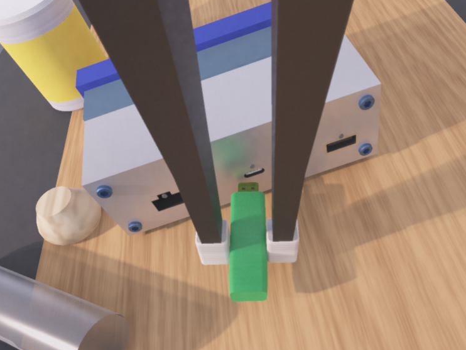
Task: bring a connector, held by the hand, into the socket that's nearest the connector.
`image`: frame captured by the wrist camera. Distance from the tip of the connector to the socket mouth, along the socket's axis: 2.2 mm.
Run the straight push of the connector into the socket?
Not yet. Tilt the connector's back end 13° to the right, pivoting on its tip. Roll it 11° anticlockwise, as seen from its back end. Move the connector 4 mm to the right and 3 mm toward the viewer. Then push it straight in.
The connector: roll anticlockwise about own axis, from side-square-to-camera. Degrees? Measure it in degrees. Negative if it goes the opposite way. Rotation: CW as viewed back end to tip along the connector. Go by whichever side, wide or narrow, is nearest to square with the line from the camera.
3
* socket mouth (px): x=254, y=173
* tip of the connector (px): x=248, y=184
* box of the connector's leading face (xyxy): [238, 181, 258, 186]
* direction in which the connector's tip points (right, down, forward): [-0.02, -0.83, 0.55]
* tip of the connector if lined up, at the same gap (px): x=255, y=177
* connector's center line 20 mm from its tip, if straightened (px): x=260, y=222
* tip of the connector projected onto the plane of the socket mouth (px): x=247, y=180
